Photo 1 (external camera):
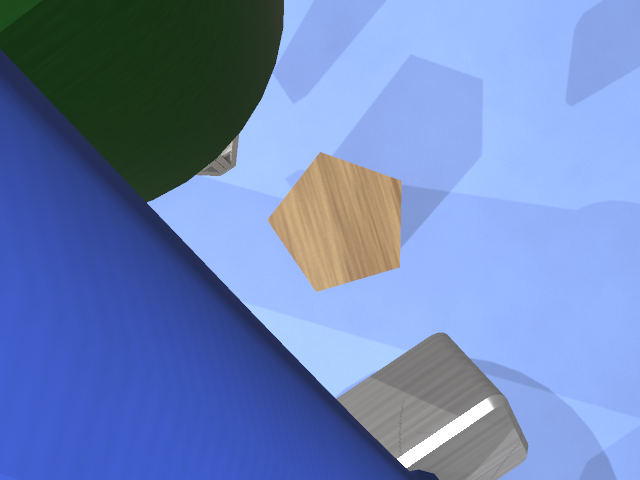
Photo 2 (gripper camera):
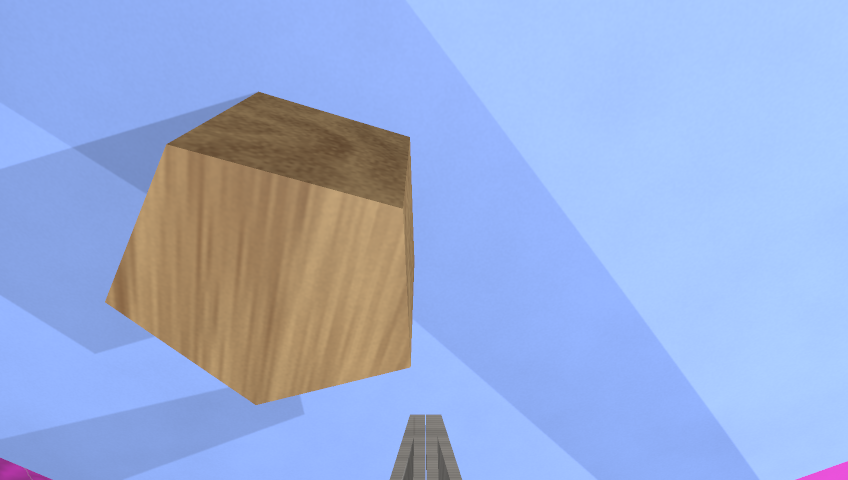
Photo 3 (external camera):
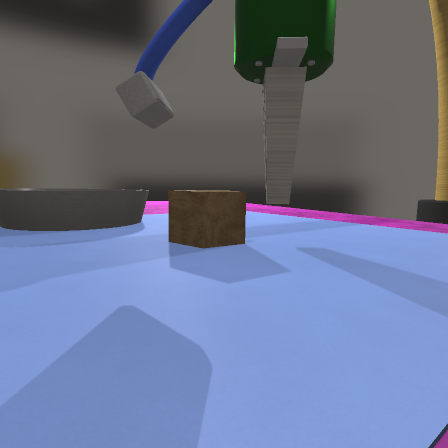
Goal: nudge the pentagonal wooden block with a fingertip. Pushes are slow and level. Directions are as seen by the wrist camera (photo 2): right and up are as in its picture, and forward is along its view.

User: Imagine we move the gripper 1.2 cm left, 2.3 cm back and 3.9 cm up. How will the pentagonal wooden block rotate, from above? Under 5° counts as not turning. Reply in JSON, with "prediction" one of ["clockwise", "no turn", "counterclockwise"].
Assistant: {"prediction": "counterclockwise"}
